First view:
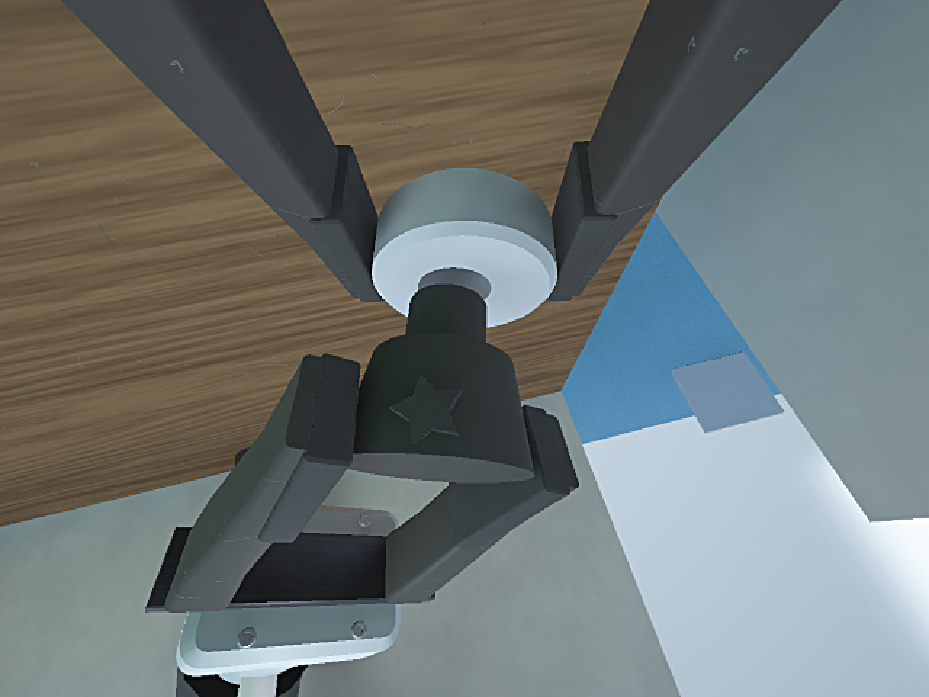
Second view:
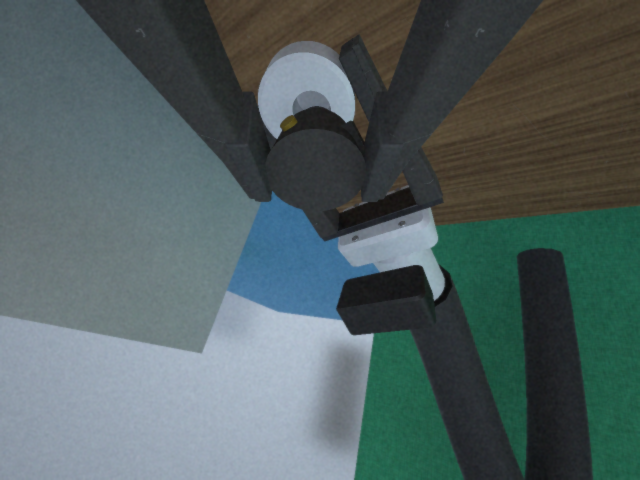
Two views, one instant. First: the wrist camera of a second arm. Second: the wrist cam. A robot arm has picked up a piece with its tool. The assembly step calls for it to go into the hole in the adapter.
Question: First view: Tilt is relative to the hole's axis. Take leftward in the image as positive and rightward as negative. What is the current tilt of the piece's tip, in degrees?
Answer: -3°
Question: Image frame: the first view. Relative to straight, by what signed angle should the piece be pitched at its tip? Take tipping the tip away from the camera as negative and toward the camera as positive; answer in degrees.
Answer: +2°
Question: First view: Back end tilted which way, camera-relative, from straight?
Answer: Toward the camera.
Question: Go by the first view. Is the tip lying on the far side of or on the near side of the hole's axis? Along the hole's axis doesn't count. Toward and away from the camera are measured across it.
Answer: near side
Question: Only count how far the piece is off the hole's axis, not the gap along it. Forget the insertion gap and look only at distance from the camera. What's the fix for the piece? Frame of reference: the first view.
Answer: Move it away from the camera.
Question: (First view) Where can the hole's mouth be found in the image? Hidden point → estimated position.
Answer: [454, 289]
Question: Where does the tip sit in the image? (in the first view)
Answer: [448, 304]
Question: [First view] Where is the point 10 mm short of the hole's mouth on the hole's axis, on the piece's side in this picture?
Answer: [453, 323]
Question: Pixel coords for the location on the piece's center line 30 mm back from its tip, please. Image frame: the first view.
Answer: [437, 427]
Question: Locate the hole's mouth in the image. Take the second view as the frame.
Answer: [311, 111]
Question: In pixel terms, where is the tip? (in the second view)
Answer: [317, 124]
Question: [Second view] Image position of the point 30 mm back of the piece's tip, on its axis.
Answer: [316, 162]
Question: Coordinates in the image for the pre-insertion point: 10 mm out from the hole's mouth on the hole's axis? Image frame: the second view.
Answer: [309, 121]
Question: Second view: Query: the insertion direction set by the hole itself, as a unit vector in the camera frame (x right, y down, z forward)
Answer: [0.07, -0.79, 0.60]
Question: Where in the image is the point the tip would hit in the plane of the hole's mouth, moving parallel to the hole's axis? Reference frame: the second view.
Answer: [318, 117]
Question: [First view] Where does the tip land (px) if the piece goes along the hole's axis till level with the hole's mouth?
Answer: [449, 280]
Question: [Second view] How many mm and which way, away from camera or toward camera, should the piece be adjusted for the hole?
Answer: 2.4 mm toward the camera.
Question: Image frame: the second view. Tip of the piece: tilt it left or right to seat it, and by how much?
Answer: Right by 3°
